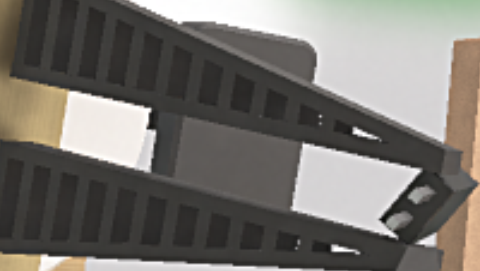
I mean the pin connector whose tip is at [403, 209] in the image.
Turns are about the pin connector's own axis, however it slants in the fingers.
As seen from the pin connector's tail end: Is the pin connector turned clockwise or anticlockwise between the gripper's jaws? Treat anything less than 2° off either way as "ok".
Anticlockwise

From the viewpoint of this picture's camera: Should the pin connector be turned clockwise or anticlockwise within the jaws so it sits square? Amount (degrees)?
Anticlockwise, 30°
